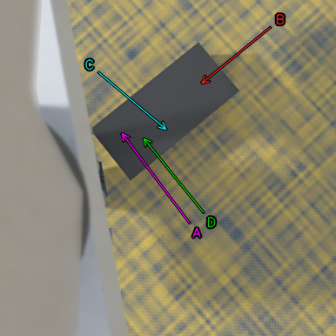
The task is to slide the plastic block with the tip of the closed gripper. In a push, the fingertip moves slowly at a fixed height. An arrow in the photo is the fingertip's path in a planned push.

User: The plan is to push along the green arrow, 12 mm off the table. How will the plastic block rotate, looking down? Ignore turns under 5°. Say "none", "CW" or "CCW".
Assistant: CW
